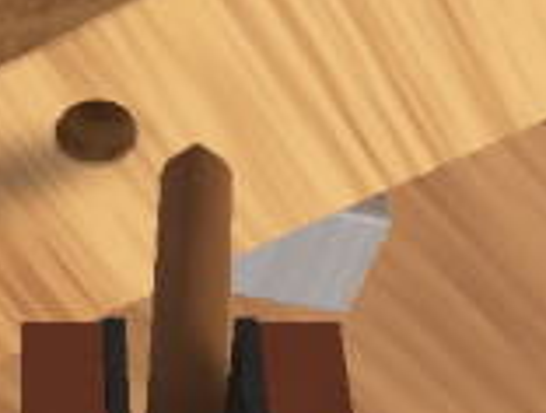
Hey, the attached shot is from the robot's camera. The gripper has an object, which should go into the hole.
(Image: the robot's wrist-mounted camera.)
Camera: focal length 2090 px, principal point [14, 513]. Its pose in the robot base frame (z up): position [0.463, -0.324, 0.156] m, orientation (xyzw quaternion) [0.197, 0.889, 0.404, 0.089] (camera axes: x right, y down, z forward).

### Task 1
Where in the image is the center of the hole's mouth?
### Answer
[95, 134]

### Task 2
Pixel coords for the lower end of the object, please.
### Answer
[197, 150]

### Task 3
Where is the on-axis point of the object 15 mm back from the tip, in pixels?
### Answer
[192, 280]

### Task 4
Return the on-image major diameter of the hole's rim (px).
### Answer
81

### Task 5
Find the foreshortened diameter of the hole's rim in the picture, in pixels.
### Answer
64

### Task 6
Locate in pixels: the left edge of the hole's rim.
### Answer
[55, 137]

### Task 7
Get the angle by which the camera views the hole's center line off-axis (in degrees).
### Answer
39

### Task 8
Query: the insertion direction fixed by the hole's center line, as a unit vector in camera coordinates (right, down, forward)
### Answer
[0.00, -0.75, 0.66]

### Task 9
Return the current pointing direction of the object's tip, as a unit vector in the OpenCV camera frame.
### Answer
[0.08, -0.75, 0.65]

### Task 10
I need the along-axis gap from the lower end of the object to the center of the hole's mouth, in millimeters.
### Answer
5.0

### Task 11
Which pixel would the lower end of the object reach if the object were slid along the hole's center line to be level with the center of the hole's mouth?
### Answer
[193, 111]

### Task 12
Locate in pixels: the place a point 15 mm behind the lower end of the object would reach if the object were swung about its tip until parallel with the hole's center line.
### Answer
[209, 280]

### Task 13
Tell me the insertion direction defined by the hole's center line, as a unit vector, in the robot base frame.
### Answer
[0.00, 0.00, -1.00]

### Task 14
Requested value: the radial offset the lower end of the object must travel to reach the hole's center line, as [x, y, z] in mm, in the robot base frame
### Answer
[8.1, -1.2, 0.0]

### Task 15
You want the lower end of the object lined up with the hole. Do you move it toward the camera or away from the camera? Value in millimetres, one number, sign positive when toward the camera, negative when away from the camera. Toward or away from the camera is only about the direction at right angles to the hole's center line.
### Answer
-1.5

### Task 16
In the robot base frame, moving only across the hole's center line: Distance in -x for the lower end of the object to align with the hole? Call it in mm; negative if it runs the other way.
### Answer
-8.1

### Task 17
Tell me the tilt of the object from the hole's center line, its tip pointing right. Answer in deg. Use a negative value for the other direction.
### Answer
5

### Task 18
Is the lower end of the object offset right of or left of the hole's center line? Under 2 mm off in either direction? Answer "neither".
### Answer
Right
